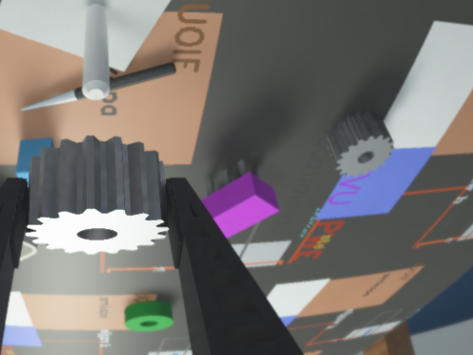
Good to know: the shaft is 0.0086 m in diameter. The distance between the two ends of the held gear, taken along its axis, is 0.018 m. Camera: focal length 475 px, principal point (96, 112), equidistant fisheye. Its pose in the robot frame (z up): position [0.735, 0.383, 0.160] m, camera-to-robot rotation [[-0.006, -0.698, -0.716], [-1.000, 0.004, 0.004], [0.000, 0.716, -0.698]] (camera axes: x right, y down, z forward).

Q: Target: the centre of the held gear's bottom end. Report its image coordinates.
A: (96, 168)

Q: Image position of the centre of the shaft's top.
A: (96, 94)

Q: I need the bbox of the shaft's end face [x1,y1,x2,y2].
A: [88, 89, 103, 99]

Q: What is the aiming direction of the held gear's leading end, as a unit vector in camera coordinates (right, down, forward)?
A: [-0.01, -0.84, 0.54]

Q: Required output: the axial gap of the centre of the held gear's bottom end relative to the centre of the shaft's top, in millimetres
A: 31.0 mm

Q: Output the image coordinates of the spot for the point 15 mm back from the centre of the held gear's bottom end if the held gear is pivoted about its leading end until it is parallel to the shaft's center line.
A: (96, 216)

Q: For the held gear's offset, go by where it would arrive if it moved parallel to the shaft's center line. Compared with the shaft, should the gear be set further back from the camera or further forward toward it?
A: Further back

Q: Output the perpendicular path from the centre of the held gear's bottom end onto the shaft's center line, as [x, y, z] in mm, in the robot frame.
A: [-2.4, 0.1, 0.0]

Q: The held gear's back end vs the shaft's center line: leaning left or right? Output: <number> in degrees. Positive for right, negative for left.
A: 0.8

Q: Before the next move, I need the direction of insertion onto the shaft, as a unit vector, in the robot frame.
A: [0.00, 0.00, -1.00]

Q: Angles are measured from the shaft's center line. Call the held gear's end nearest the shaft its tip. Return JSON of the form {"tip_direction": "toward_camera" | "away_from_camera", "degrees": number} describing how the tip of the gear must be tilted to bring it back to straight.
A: {"tip_direction": "away_from_camera", "degrees": 11.6}

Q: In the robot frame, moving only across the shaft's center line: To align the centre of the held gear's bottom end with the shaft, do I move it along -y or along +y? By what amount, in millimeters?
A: +y, 0.1 mm

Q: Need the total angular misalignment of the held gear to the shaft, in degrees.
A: 11.6 deg
